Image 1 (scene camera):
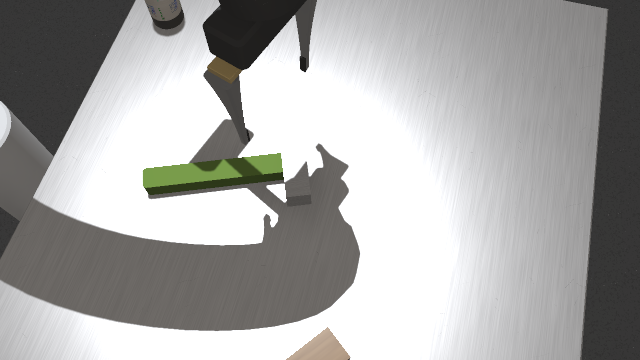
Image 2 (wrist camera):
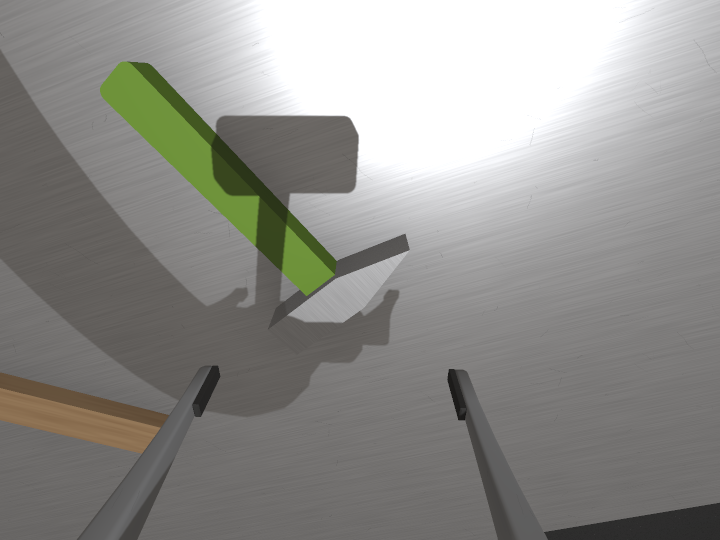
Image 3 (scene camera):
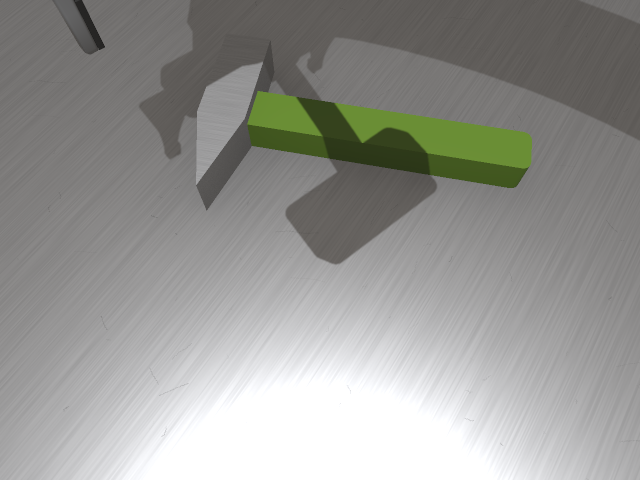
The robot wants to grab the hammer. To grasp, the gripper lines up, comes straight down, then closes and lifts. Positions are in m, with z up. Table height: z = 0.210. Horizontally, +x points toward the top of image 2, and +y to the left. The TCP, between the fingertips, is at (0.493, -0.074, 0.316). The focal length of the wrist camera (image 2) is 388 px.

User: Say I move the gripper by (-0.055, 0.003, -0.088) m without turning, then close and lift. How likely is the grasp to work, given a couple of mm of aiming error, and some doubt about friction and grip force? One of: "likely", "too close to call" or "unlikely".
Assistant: unlikely

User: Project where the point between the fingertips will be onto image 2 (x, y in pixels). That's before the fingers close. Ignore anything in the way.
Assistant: (340, 346)

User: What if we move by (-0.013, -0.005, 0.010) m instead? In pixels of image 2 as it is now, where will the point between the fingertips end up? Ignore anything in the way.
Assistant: (347, 417)

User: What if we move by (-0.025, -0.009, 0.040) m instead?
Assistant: (355, 516)
